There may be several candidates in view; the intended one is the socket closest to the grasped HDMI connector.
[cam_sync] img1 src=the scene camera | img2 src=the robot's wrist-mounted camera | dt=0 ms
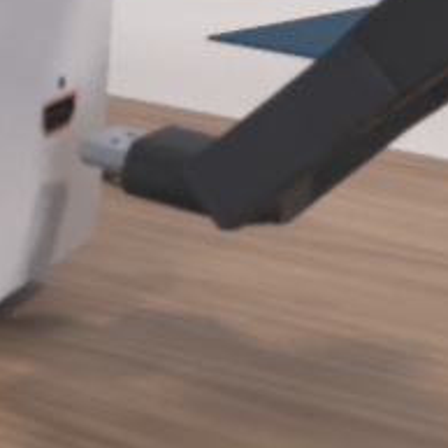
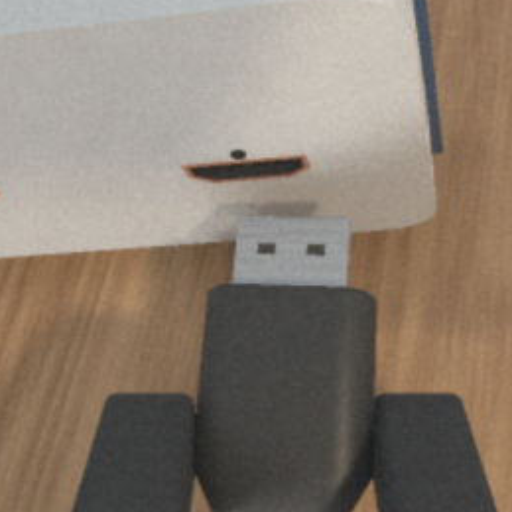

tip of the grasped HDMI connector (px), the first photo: x=97, y=145
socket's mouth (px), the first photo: x=58, y=114
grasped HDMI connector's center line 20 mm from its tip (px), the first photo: x=209, y=175
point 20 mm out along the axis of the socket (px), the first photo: x=176, y=131
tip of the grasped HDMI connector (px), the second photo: x=296, y=220
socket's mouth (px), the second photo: x=248, y=170
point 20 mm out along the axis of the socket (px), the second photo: x=245, y=331
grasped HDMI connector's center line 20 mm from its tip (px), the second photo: x=286, y=386
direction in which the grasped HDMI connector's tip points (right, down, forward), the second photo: [0.07, -0.91, 0.41]
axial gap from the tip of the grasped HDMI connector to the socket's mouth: 5.1 mm
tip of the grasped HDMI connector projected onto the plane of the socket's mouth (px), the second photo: x=295, y=182
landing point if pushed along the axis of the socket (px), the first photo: x=68, y=140
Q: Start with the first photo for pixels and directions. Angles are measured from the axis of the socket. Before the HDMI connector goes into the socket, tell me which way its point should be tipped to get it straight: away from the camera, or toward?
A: Toward
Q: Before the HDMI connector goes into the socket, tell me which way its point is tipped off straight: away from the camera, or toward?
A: Away
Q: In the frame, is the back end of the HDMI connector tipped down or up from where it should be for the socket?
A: down
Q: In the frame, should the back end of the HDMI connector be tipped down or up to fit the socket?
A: up
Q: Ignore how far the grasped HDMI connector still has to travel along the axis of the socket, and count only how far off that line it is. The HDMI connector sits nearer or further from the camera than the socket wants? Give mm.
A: Further, 6.2 mm.
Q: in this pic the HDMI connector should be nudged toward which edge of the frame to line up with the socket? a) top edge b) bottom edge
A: a
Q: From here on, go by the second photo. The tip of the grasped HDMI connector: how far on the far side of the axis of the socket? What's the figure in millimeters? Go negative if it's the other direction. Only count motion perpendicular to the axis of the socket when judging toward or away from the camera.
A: 4.2
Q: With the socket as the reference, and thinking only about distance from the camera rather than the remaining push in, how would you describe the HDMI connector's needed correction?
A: Closer to the camera
